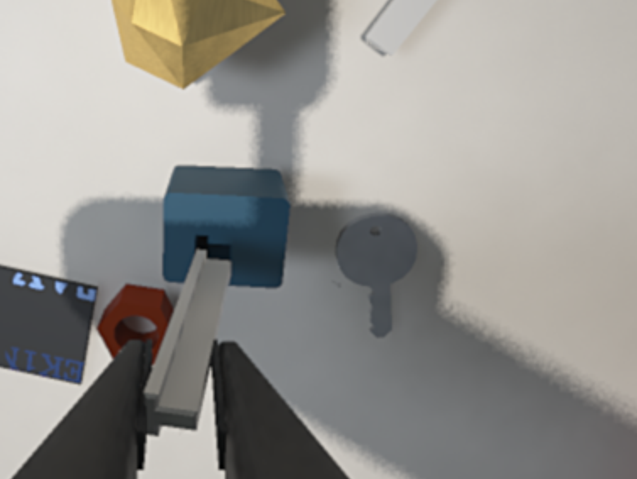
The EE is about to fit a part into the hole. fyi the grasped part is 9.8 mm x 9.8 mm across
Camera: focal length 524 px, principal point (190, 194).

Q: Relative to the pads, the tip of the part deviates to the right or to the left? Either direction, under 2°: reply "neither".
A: right
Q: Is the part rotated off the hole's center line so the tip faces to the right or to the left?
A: right
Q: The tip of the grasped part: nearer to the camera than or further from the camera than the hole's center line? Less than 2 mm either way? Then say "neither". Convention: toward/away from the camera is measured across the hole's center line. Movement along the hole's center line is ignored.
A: neither
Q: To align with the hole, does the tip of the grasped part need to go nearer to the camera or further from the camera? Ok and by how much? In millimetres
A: further, 0.8 mm
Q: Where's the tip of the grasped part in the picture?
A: (213, 265)
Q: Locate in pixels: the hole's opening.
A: (213, 252)
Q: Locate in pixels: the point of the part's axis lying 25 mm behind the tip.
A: (200, 313)
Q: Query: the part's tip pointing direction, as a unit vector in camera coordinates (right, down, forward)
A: [0.17, -0.34, 0.92]
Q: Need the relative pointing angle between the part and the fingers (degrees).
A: 11°
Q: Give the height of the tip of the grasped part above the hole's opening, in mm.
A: 9.9 mm
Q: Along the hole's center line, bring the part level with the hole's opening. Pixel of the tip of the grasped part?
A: (214, 250)
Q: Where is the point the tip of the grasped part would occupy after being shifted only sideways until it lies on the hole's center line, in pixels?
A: (212, 268)
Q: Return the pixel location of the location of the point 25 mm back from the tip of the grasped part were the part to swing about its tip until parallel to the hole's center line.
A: (211, 314)
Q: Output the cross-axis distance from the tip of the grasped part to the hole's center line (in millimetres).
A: 0.9 mm
